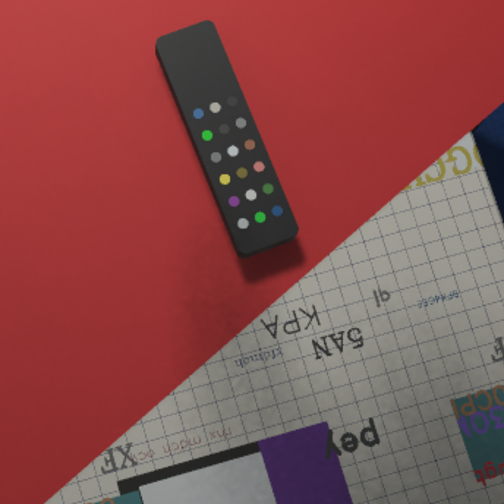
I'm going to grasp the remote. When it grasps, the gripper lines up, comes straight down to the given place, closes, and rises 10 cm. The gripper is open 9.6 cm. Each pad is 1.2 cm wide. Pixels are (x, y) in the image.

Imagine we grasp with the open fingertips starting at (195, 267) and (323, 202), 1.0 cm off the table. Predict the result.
It's held firmly, and lifts cleanly.
